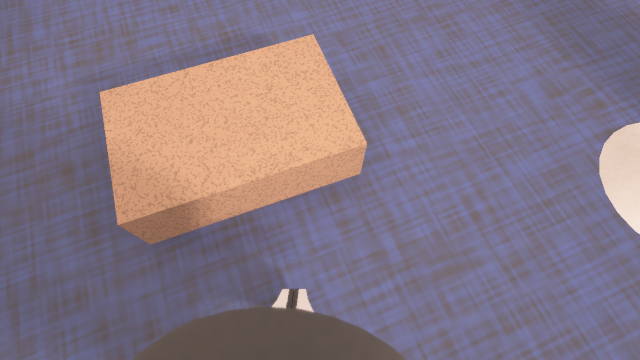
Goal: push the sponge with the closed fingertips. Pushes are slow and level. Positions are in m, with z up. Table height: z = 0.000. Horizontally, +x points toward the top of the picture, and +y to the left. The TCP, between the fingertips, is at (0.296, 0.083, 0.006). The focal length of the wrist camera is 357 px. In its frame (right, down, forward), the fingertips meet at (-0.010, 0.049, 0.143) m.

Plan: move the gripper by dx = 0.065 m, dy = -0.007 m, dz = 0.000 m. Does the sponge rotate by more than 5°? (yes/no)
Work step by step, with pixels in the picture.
The push goes from (294, 302) to (312, 159).
In the picture, it goes mostly up.
The center of mass is at (235, 134). Projected to the push's height, it's at (239, 143).
The push's line passes right of the center of mass.
Pushing up, right of the center of mass, turns it counterclockwise.
Answer: yes
